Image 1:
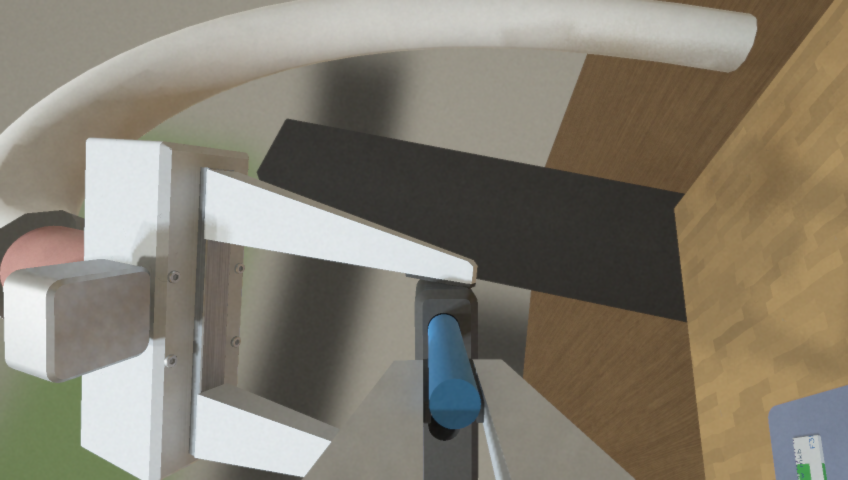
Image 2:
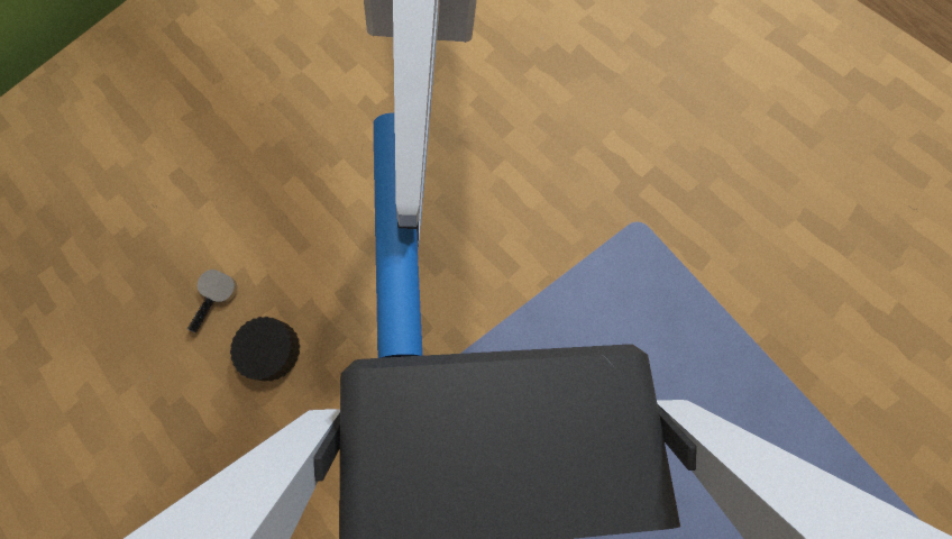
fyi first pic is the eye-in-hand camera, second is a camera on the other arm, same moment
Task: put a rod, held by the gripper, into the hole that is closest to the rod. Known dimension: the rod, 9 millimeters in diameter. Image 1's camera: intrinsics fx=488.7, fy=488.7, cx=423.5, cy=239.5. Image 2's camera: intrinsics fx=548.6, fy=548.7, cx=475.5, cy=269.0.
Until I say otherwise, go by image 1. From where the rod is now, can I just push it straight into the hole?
Yes. It's lined up and straight, so push it straight in.
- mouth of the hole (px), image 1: [443, 329]
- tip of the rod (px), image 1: [443, 329]
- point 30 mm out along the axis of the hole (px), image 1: [449, 359]
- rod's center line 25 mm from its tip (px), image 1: [447, 354]
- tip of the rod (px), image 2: [400, 358]
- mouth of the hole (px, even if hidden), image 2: [400, 363]
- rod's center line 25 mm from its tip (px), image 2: [396, 244]
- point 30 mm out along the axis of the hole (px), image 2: [396, 228]
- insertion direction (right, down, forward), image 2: [0.08, 0.93, -0.35]
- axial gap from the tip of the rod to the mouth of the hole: 0.9 mm
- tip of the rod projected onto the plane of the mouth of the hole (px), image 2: [400, 363]
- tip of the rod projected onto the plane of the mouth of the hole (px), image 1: [443, 329]
